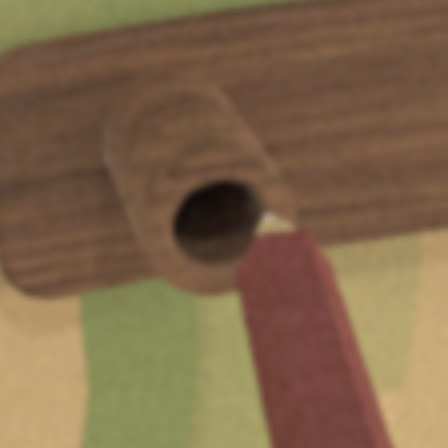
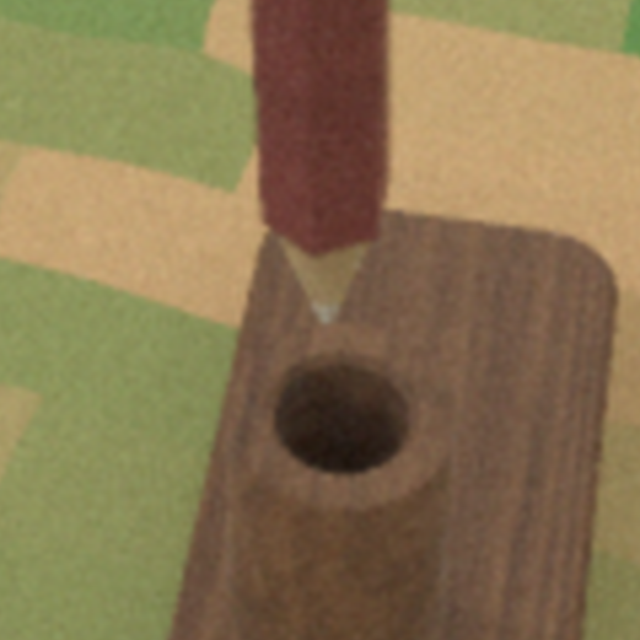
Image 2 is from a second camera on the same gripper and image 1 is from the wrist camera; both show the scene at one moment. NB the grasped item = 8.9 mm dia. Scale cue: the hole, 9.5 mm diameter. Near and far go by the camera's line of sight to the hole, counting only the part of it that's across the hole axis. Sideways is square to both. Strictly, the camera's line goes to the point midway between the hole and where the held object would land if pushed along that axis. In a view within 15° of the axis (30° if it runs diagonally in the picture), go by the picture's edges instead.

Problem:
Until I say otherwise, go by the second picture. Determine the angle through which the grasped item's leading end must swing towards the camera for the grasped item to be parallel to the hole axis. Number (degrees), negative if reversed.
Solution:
7
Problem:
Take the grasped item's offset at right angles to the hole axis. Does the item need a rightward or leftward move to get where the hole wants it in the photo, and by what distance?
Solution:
Rightward, 1 mm
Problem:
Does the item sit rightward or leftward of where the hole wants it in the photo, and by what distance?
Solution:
Leftward, 1 mm
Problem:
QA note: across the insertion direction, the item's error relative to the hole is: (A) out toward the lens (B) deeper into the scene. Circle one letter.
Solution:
B
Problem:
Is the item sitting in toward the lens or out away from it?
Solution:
out
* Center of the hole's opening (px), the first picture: (219, 225)
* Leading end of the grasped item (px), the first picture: (269, 217)
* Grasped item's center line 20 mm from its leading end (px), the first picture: (290, 296)
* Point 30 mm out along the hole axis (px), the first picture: (285, 344)
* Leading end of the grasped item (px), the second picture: (327, 316)
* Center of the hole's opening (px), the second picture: (342, 412)
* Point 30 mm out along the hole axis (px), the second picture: (353, 112)
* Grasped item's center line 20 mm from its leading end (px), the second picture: (323, 145)
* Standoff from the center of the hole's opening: 5 mm
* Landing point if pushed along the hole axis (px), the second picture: (326, 361)
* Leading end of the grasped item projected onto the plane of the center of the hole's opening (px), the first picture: (259, 201)
